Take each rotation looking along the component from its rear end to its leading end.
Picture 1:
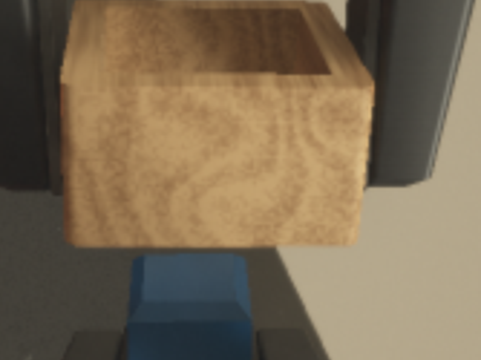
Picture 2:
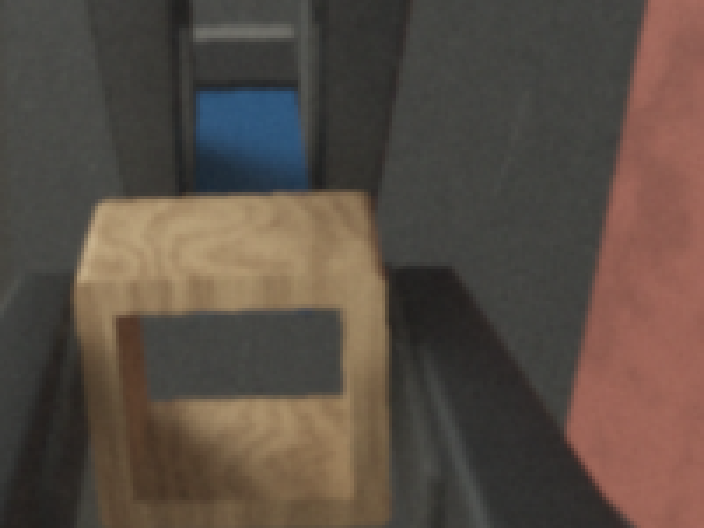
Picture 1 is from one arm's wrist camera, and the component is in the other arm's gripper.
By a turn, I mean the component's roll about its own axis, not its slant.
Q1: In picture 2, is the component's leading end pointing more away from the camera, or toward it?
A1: Away

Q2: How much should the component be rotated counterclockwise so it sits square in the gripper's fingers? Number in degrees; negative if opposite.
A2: -2.4
